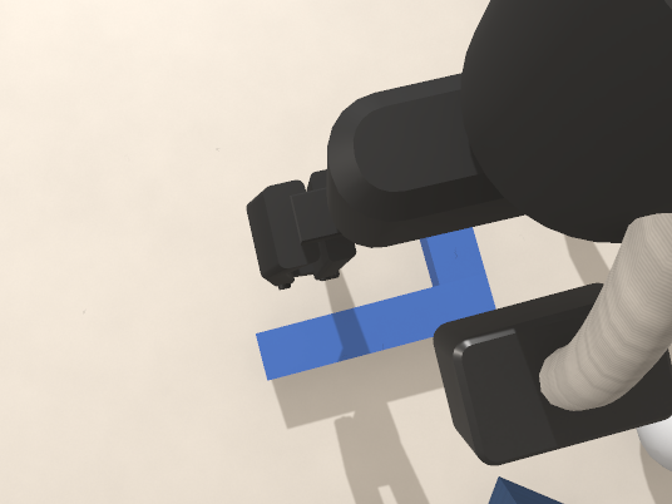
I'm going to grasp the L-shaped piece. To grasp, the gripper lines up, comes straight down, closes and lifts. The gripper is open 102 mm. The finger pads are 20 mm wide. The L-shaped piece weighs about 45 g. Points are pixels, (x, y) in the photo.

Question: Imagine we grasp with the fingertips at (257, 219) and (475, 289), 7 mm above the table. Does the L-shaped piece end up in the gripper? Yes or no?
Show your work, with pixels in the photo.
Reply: Way in: a finger hits the L-shaped piece at (474, 309).
Answer: No
